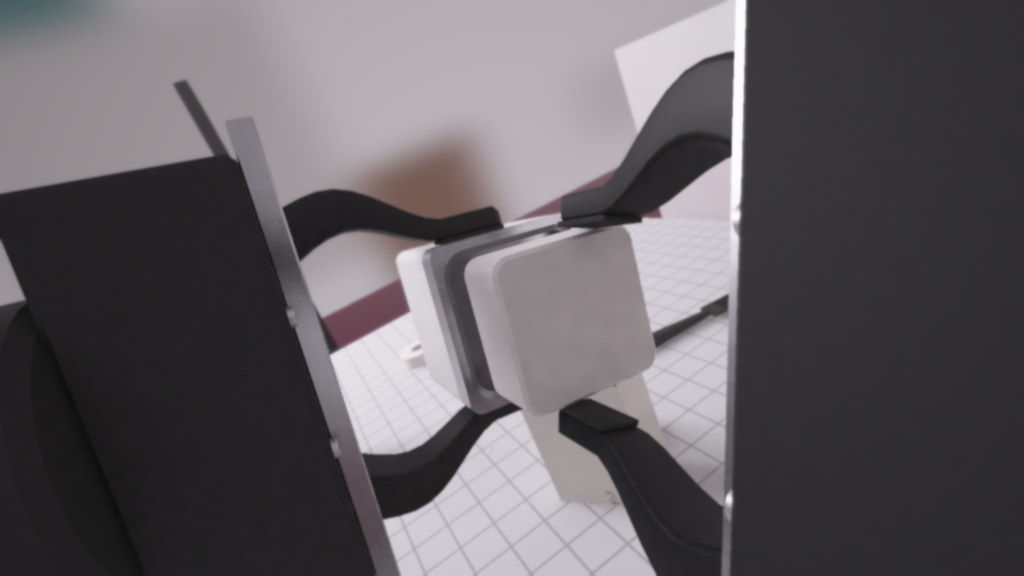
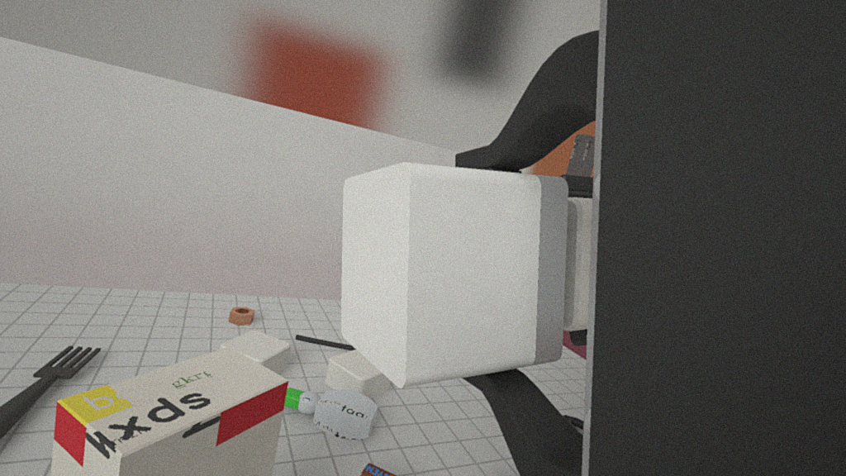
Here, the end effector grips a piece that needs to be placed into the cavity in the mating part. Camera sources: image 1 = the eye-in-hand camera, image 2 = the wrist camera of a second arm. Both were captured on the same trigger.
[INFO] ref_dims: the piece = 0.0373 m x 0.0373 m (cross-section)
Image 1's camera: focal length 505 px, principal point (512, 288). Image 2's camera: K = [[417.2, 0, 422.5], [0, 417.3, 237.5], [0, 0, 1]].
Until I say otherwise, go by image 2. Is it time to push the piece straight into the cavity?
Yes. It's lined up and straight, so push it straight in.

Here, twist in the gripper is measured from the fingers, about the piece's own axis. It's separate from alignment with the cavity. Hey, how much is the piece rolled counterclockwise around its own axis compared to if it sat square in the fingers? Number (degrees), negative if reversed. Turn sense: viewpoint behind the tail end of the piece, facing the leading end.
+16
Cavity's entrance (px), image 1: (528, 309)
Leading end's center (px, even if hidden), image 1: (541, 310)
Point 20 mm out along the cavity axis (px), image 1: (563, 315)
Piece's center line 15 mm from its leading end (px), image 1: (570, 315)
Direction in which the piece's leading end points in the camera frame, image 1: [-0.41, -0.04, 0.91]
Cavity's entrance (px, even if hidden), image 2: (505, 262)
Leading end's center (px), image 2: (531, 259)
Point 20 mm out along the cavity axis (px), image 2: (555, 260)
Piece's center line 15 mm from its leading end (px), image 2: (567, 258)
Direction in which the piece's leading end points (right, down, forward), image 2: [-0.89, 0.00, -0.45]
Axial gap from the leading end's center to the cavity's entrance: 9.5 mm
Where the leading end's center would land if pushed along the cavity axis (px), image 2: (506, 260)
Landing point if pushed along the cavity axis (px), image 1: (526, 308)

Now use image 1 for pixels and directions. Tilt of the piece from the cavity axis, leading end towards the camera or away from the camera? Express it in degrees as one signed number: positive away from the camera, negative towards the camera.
0
